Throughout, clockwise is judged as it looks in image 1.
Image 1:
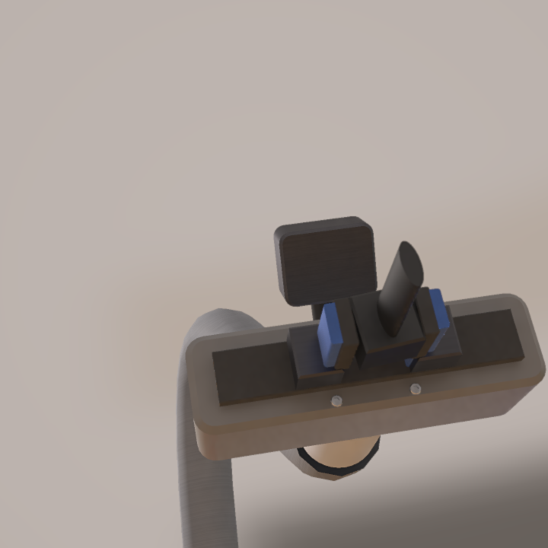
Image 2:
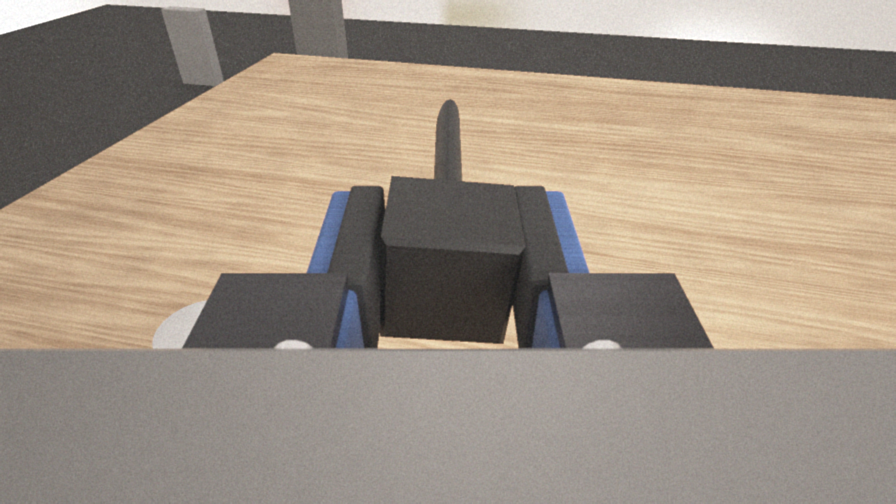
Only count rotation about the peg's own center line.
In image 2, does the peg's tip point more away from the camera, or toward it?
away
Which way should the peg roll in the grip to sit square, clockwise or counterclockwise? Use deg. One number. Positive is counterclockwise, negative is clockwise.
-5
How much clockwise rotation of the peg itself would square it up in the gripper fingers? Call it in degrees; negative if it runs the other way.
5
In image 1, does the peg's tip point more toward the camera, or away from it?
toward
